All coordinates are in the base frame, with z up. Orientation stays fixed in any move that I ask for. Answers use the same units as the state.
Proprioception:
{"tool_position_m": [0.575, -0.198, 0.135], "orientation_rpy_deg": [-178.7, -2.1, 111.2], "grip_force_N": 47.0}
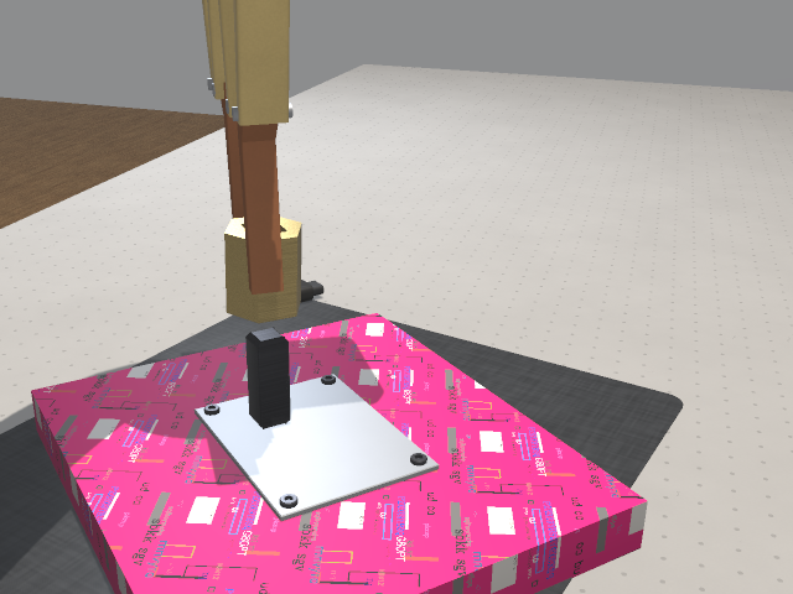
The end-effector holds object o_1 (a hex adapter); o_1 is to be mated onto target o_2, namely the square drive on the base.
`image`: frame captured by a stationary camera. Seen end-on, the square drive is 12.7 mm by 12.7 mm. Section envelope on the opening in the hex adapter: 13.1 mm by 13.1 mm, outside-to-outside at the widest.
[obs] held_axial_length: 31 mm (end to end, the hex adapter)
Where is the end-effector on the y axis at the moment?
-0.198
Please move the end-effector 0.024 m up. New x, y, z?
[0.575, -0.198, 0.159]
